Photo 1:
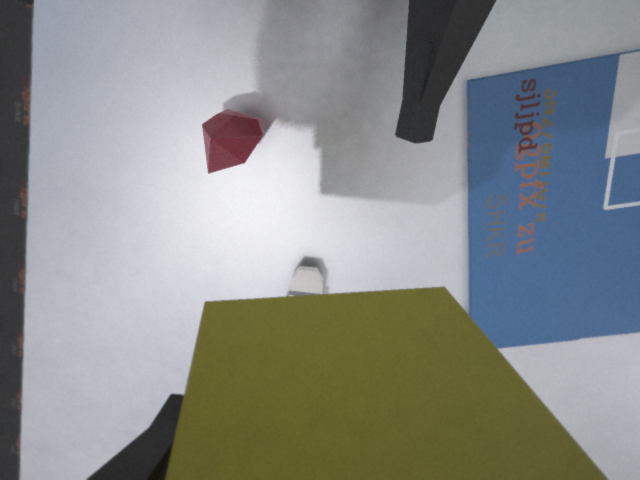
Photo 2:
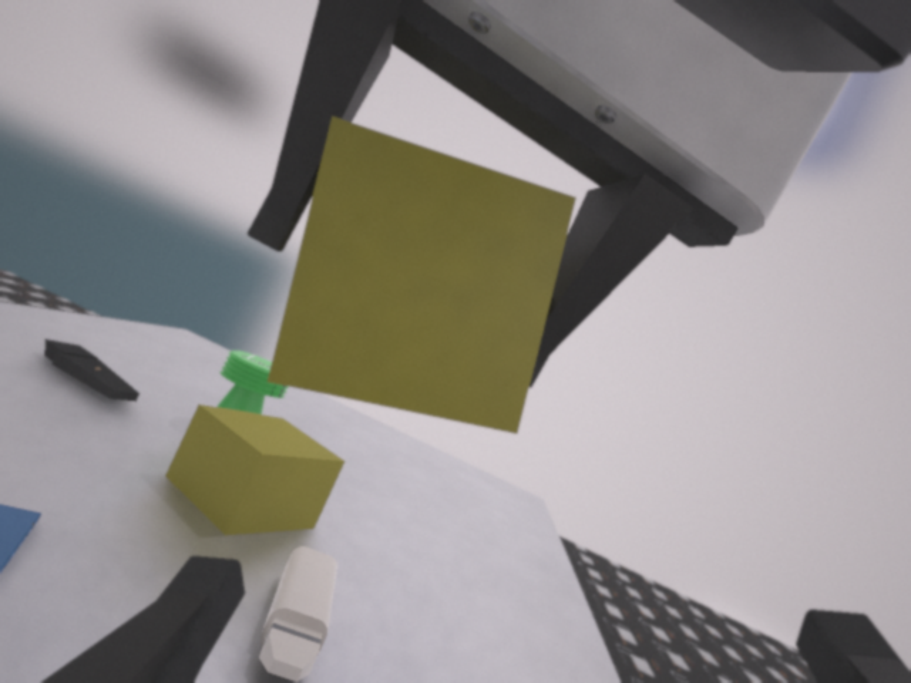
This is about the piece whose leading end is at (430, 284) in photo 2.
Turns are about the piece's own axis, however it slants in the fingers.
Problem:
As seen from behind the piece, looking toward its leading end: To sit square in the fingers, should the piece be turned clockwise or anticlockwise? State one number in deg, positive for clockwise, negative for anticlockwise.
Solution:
-14

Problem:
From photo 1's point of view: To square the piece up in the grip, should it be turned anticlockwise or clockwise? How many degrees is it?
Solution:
14° clockwise

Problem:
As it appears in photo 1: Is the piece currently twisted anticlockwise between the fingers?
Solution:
Yes

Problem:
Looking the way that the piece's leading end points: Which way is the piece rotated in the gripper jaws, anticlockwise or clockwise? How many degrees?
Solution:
14° clockwise
